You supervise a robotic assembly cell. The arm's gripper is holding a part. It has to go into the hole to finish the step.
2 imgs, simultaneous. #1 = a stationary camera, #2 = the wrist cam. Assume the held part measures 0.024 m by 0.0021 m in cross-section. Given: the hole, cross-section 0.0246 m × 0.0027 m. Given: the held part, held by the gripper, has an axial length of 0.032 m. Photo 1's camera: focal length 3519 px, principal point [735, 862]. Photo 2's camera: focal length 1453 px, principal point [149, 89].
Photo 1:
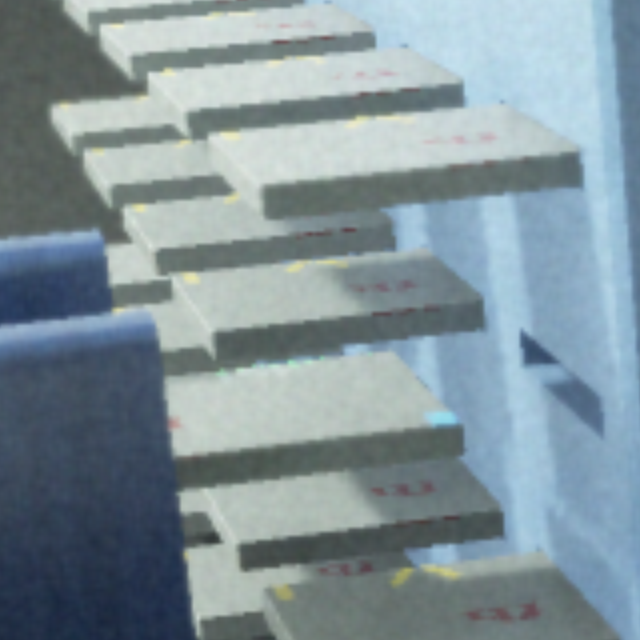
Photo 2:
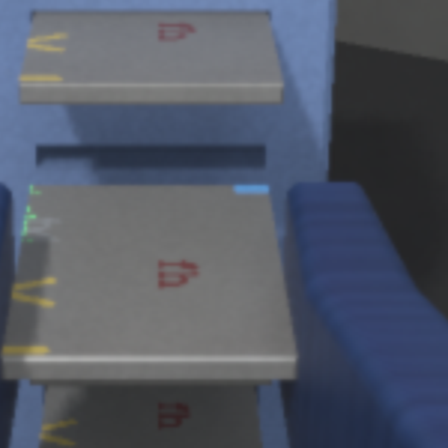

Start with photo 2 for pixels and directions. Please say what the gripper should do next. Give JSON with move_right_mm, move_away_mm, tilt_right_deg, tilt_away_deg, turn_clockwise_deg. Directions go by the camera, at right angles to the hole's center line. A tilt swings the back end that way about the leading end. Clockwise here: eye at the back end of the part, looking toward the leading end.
{"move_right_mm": 0.2, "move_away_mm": -0.2, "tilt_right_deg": 0, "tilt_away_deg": 0, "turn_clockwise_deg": 0}
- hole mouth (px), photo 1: [560, 381]
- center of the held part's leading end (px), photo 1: [428, 400]
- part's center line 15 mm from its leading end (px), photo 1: [193, 429]
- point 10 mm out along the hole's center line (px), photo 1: [406, 400]
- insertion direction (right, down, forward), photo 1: [0.96, -0.15, 0.22]
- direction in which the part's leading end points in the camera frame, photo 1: [0.96, -0.15, 0.22]
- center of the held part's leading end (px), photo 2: [149, 194]
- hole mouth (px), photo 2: [150, 156]
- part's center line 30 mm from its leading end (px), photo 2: [149, 356]
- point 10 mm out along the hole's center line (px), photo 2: [151, 198]
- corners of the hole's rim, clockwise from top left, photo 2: [35, 144], [266, 144], [265, 168], [36, 168]
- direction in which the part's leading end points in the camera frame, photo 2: [0.00, -0.38, 0.93]
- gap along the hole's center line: 9 mm
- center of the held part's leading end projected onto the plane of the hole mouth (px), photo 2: [149, 158]
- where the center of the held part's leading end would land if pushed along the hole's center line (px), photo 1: [559, 384]
